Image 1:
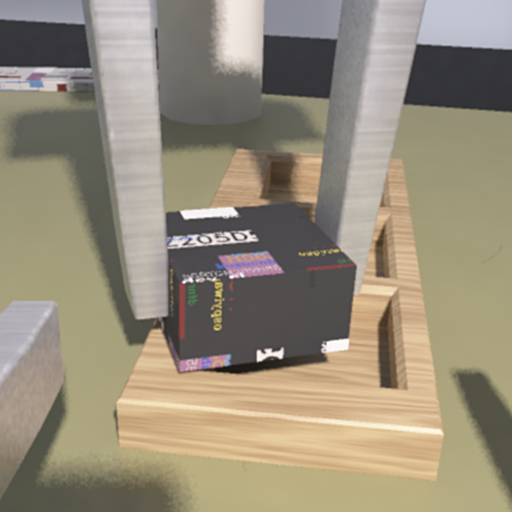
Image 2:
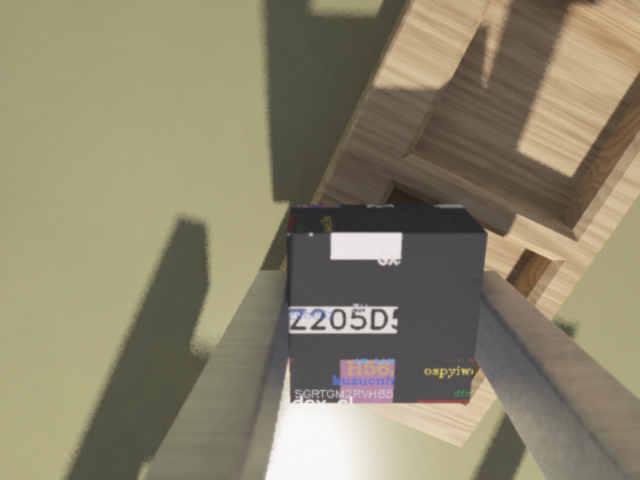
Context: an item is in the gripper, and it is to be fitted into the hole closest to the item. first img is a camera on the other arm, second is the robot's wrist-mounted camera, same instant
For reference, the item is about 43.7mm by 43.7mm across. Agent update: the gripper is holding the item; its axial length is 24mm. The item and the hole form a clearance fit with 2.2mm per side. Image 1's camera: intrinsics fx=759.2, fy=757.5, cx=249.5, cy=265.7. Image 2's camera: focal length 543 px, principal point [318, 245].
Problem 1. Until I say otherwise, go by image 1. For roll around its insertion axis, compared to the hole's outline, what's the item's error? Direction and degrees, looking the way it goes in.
Counterclockwise 24.7°
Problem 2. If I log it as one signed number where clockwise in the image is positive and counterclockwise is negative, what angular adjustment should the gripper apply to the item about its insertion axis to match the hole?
24.7°
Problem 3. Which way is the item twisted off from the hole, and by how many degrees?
Counterclockwise, 24.7°
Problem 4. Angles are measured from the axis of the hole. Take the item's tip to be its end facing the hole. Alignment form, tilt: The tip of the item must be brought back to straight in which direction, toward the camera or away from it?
The tip must be brought back 1.6° away from the camera.
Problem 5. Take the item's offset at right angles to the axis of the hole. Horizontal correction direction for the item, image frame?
right
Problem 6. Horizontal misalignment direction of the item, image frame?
left
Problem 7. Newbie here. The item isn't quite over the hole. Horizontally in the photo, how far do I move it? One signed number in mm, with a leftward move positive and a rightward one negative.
-17.5 mm
